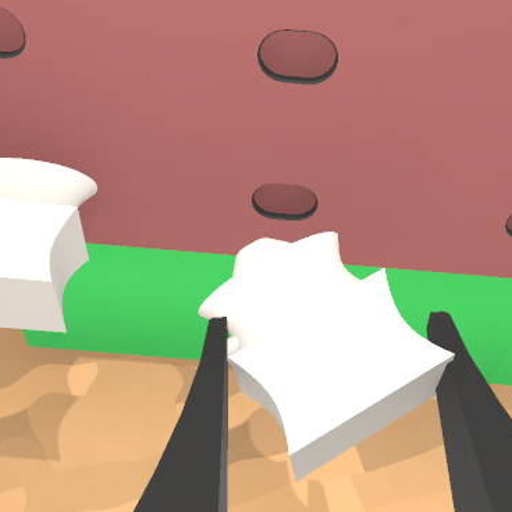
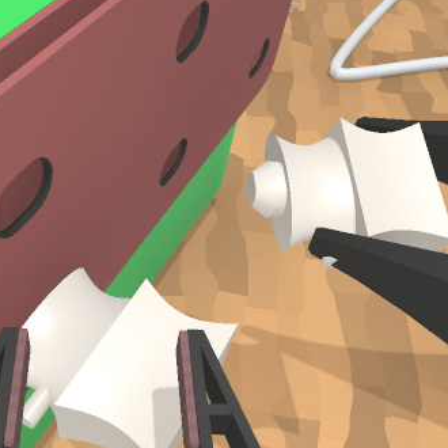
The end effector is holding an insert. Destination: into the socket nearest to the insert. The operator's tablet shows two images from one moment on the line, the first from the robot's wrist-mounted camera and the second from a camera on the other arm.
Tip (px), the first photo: (253, 251)
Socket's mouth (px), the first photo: (284, 202)
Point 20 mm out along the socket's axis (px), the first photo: (280, 263)
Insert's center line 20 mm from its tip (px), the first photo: (302, 321)
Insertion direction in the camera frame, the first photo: [0.06, -0.78, 0.62]
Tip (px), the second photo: (250, 188)
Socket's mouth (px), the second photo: (173, 162)
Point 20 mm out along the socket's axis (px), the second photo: (239, 190)
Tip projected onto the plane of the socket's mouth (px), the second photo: (166, 153)
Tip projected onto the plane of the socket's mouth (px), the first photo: (261, 176)

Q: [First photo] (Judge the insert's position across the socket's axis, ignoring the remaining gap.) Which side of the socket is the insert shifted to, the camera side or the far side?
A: The camera side, 7.5 mm.

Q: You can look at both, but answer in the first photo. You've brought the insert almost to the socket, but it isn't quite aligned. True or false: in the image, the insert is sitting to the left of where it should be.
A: True

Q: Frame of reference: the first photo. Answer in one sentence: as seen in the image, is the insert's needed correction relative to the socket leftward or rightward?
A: Its needed correction is rightward.

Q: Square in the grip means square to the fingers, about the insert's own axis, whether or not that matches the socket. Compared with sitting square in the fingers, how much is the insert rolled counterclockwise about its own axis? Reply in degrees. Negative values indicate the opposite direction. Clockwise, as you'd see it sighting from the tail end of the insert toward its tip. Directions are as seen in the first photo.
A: +6

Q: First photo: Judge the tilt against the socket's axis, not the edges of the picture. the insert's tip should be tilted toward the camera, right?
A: no

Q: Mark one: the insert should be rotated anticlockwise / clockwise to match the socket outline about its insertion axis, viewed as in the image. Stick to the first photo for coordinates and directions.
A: clockwise

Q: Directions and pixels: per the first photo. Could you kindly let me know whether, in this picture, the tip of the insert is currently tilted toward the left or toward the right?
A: The tip is tilted toward the left.

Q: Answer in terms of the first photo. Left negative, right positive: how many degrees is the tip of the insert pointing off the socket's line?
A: -34°

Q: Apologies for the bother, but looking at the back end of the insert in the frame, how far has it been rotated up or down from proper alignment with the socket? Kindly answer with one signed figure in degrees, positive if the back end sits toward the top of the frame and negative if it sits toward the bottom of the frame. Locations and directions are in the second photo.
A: +19°

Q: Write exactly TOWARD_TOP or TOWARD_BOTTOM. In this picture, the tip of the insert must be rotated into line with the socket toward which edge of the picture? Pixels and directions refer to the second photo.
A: TOWARD_TOP

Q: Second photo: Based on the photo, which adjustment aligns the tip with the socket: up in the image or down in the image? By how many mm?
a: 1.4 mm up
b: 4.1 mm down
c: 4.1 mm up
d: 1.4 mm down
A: d

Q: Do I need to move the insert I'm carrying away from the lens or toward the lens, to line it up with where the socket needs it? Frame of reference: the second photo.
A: I need to move it away from the lens.

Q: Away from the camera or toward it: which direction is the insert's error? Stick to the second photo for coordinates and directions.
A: Toward the camera.
